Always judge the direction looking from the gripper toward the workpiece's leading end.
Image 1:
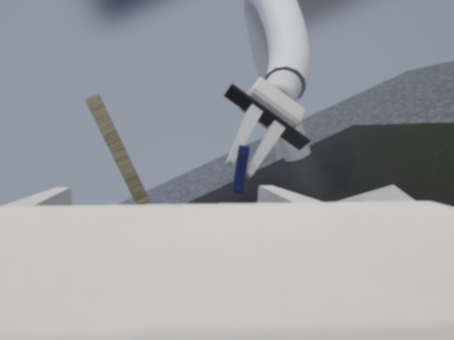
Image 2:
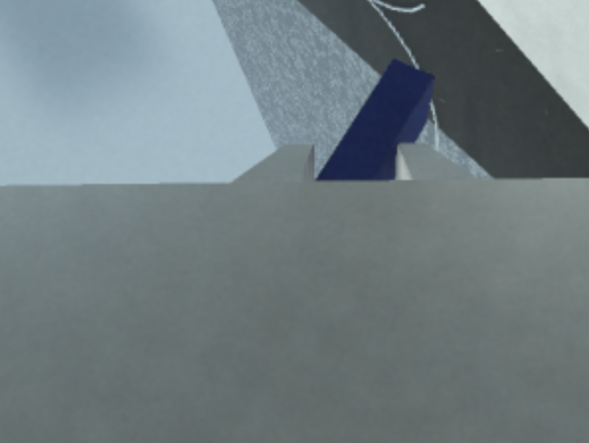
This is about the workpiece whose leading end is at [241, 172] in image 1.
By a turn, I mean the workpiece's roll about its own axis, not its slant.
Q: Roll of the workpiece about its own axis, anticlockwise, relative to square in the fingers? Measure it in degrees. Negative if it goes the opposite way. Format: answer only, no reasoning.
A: -29
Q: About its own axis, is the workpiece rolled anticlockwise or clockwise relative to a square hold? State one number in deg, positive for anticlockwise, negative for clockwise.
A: -29
